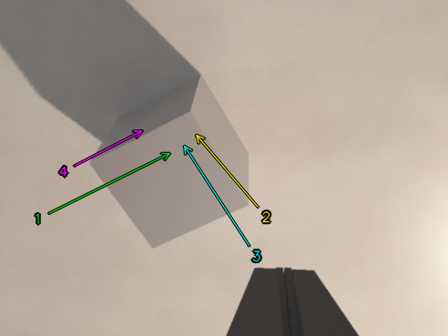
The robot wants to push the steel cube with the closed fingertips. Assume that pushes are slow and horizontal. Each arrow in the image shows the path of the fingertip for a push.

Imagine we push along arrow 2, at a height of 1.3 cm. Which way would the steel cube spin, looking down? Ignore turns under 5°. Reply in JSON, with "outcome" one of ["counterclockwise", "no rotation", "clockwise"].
{"outcome": "counterclockwise"}
